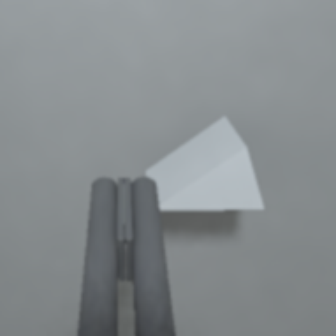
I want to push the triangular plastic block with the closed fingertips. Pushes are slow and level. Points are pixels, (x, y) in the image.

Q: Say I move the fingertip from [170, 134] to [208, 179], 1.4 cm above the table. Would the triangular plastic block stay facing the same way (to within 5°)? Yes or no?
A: No
